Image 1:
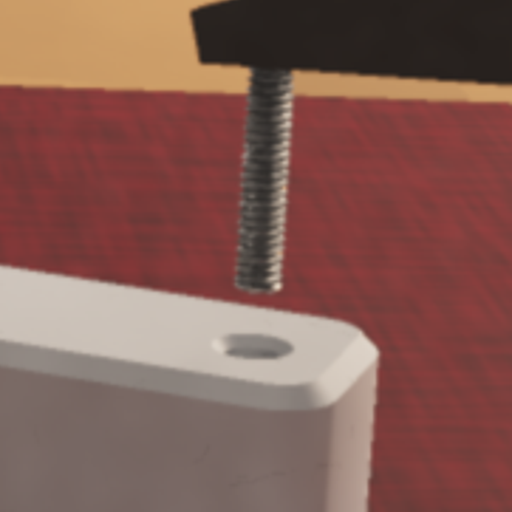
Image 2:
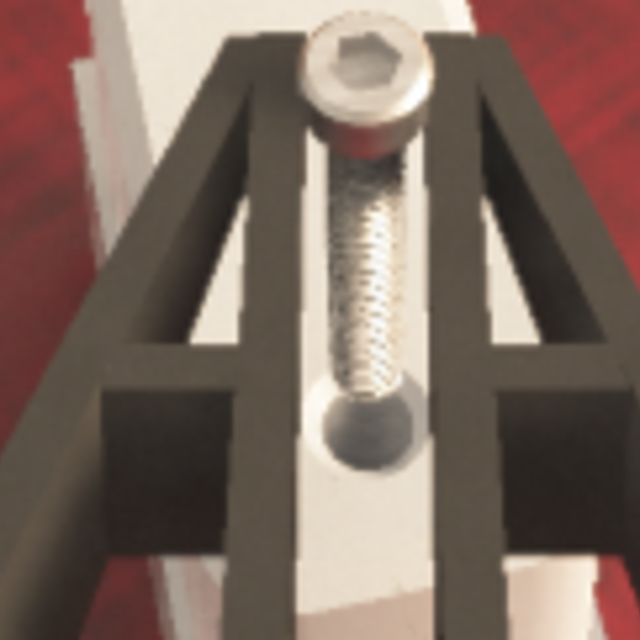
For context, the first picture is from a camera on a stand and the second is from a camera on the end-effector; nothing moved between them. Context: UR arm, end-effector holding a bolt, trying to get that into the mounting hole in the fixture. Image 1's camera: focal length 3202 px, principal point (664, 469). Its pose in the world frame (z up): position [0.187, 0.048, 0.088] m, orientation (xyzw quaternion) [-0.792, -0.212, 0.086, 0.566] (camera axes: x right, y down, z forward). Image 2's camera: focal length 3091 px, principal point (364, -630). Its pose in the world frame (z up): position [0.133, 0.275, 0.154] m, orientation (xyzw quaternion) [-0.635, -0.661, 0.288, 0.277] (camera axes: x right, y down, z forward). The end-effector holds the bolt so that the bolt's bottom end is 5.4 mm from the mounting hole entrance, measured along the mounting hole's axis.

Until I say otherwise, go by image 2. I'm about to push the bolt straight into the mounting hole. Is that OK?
Yes. It's lined up and straight, so slide it straight in.
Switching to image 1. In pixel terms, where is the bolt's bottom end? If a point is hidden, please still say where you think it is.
(257, 286)
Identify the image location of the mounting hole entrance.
(253, 346)
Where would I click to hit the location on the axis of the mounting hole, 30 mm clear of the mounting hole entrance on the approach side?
(274, 1)
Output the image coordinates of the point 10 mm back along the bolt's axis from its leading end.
(264, 173)
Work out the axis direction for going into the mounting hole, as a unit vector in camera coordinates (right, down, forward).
[-0.10, 0.93, 0.35]
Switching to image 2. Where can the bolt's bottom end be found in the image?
(366, 368)
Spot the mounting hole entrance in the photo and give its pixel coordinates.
(367, 418)
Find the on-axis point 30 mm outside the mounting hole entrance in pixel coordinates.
(367, 100)
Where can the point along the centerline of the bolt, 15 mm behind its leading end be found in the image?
(365, 213)
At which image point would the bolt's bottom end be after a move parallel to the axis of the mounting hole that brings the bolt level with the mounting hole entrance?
(366, 420)
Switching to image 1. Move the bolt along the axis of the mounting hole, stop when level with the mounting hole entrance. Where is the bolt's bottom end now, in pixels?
(253, 346)
